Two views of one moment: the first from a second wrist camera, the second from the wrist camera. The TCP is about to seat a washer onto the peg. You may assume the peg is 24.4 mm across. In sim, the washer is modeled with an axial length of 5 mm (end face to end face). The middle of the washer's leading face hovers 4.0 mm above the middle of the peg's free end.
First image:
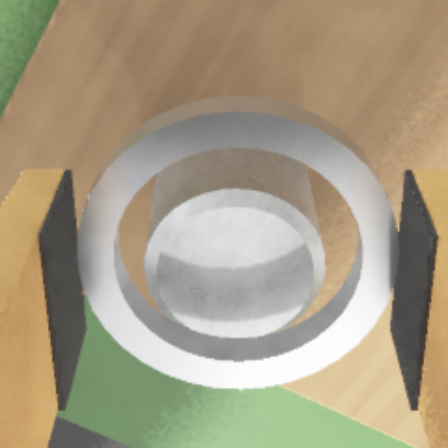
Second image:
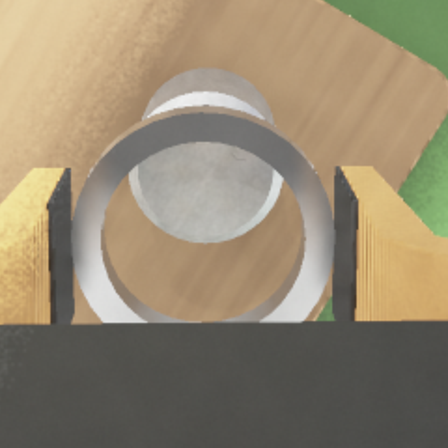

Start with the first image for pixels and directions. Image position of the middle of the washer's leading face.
(238,240)
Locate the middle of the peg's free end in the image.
(235,276)
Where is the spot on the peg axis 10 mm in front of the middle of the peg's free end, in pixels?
(236,320)
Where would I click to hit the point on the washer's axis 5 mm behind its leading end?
(238,260)
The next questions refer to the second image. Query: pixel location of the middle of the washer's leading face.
(203,229)
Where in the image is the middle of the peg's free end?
(205,171)
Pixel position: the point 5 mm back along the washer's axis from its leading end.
(203,241)
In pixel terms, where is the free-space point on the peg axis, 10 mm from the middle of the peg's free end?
(204,190)
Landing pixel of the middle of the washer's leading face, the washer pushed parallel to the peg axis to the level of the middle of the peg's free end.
(203,220)
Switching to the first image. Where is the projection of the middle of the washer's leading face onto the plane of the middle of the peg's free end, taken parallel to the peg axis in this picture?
(237,224)
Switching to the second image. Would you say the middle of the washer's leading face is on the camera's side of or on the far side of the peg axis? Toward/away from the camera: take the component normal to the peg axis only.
far side
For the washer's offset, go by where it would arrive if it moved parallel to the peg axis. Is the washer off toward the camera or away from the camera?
away from the camera
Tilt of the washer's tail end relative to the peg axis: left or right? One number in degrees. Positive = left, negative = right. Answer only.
-1
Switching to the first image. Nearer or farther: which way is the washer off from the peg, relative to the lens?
Nearer
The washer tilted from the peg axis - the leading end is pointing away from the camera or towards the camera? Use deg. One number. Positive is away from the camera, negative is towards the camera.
1
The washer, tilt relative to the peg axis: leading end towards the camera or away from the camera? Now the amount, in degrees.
away, 1°
